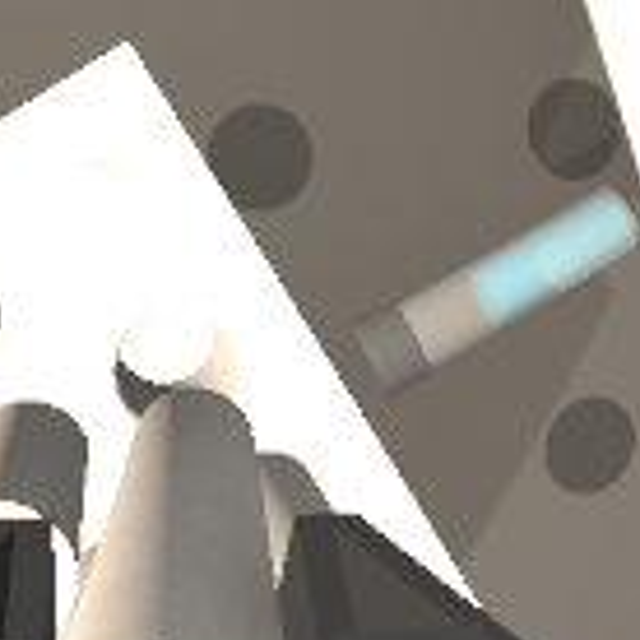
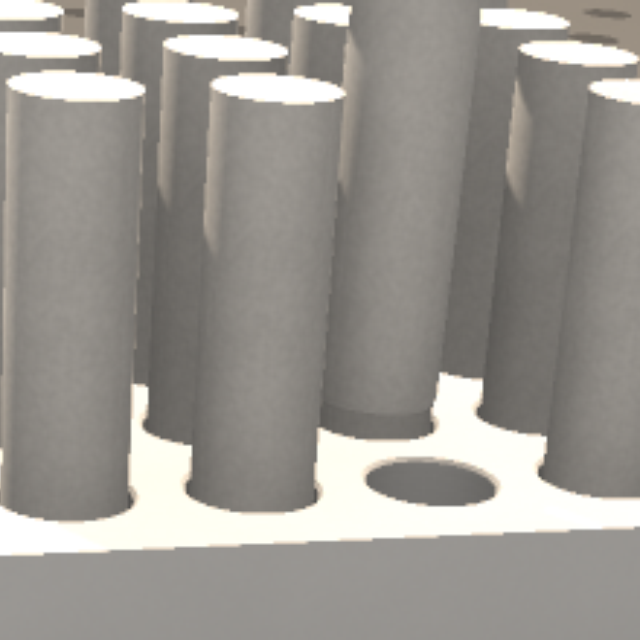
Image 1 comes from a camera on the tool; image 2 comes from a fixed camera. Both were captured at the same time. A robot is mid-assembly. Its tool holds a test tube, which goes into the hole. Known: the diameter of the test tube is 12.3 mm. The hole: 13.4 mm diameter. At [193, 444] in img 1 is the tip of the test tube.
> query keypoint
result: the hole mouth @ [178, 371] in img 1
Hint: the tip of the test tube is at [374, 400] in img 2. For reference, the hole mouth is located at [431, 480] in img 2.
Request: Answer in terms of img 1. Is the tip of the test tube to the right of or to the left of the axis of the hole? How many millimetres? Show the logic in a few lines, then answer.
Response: Tip at [193, 444], hole at [178, 371]
Gap along the axis ≈ 7.9 mm
Pushed straight in, it lands at [188, 428]
Its miss has a component of 11.2 px right
Scale that way ≈ 9.24 px/mm
Offset = 11.2 / 9.24 = 1.2 mm
Answer: 1.2 mm right
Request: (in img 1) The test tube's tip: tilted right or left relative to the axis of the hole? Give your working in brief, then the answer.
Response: Tip at [193, 444]
50 mm back along its center line: [179, 620]
If it were straight, that would be at [249, 620]
The difference has a component of 69.8 px left
At about 16.36 px/mm, that's 69.8 / 16.36 = 4.3 mm
Its rear end leans asin(4.3 / 50) = 5° that way, so its tip points right
Answer: Right
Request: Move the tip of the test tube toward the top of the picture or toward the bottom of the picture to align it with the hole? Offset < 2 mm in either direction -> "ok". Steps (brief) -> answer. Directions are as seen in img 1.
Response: Tip at [193, 444], hole at [178, 371]
Gap along the axis ≈ 7.9 mm
Pushed straight in, it lands at [188, 428]
Its miss has a component of 56.8 px toward the bottom of the picture
Scale that way ≈ 9.0 px/mm
Offset = 56.8 / 9.0 = 6.3 mm
Answer: Up
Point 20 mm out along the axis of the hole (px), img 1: [190, 406]
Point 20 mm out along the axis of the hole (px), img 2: [450, 288]
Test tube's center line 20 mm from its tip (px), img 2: [395, 198]
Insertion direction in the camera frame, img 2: [-0.07, 0.90, 0.43]
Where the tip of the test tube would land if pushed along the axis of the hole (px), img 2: [367, 474]
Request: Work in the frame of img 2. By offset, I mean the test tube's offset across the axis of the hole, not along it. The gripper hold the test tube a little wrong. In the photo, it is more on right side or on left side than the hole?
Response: Left side
